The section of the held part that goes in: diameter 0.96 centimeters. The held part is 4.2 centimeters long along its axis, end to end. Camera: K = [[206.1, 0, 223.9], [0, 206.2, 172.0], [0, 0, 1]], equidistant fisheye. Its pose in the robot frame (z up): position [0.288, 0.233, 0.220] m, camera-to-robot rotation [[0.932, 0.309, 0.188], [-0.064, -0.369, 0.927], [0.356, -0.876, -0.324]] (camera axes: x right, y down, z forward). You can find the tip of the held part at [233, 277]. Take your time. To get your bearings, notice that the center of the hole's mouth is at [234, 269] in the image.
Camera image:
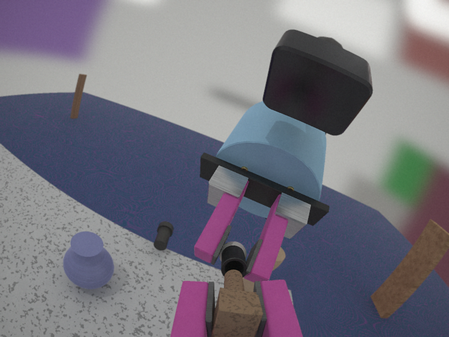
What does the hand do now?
Swing the held part's back end 2° to the far side, pivoting on its leading end. Move the held part 0.9 mm right and 3.6 mm to the near side. Then slide it straight in.

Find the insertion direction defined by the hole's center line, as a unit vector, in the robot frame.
[0.19, 0.93, -0.32]

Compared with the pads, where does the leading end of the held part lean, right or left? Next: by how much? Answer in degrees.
right, 1°

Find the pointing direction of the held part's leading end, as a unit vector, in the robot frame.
[0.21, 0.91, -0.35]

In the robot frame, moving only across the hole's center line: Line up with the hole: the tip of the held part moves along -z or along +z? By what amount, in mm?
+z, 3.4 mm
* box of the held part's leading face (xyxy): [224, 269, 242, 285]
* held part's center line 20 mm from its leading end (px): [234, 297]
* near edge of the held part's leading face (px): [232, 269]
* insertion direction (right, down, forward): [0.00, 0.00, 1.00]
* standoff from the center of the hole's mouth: 2.2 mm
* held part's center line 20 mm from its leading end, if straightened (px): [235, 298]
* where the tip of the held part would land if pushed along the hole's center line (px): [233, 275]
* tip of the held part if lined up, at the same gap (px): [234, 271]
